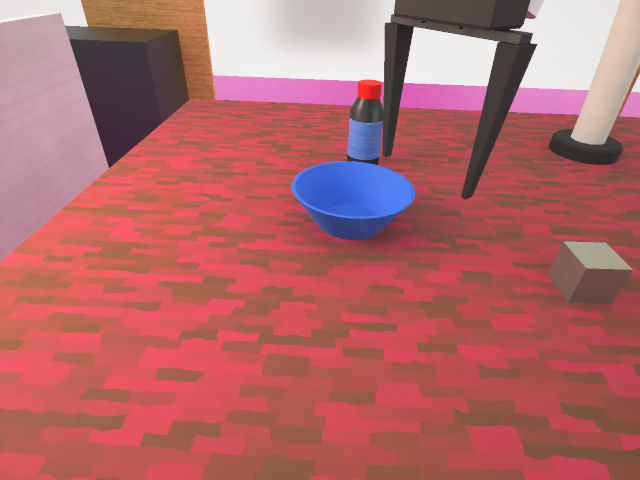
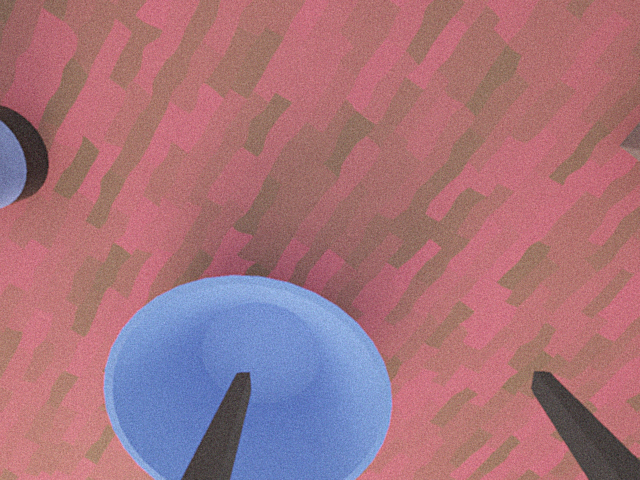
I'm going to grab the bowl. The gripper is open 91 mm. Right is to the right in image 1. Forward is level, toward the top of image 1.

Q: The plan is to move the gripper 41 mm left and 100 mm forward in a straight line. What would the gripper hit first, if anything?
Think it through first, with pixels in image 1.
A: Path of the gripper's tip: (422, 174) to (364, 133)
Height above the table: 67 mm to 67 mm
Nothing is in the way.
Answer: Nothing
